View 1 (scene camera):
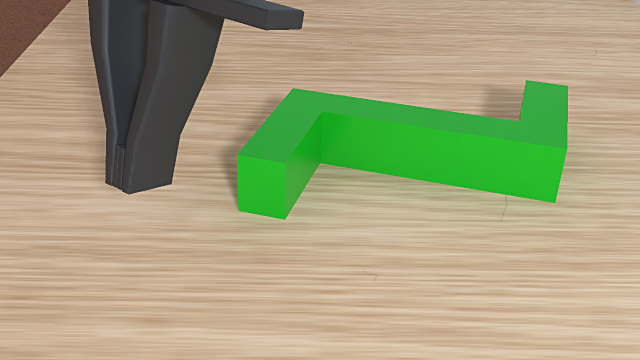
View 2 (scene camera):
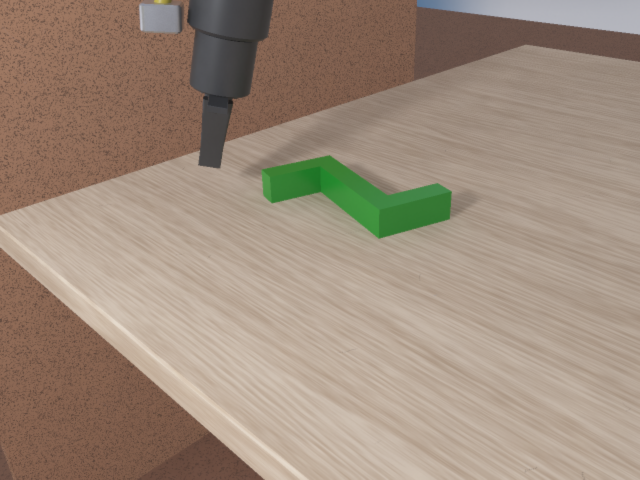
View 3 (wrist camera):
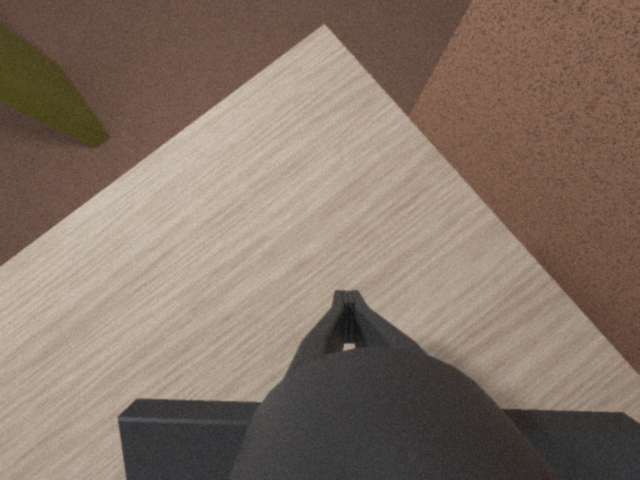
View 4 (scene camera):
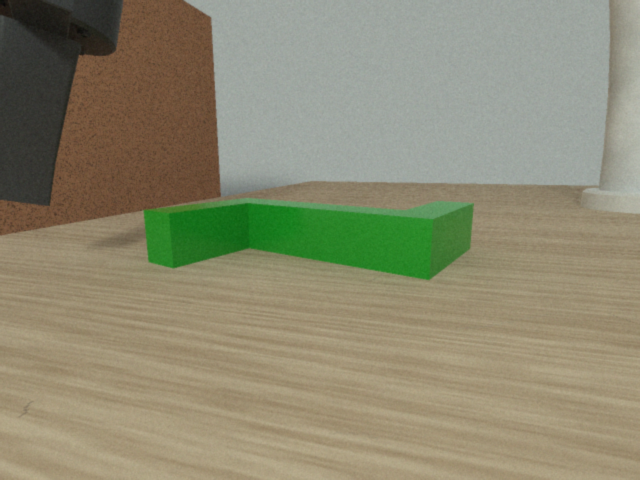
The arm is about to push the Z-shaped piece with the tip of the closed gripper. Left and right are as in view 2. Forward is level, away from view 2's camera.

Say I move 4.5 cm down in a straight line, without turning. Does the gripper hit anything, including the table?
Yes
